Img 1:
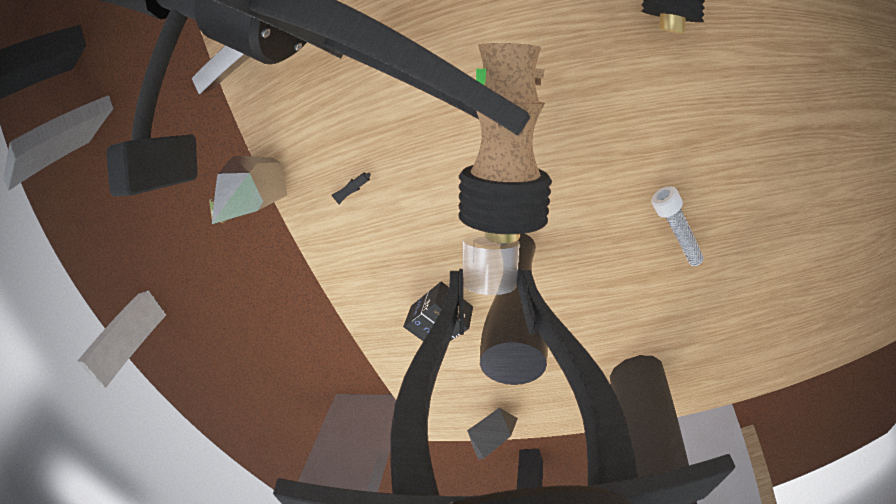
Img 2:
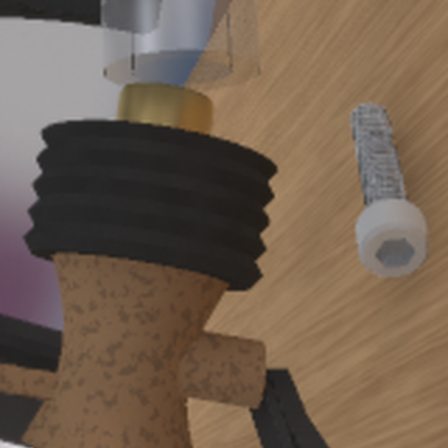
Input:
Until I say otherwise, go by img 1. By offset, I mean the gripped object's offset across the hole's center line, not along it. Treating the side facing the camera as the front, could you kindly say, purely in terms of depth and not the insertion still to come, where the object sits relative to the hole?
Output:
In front of it

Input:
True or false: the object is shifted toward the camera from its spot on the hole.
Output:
True

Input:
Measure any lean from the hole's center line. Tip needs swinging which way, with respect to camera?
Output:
Toward the camera.

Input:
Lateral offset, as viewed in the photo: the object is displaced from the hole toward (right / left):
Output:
Right
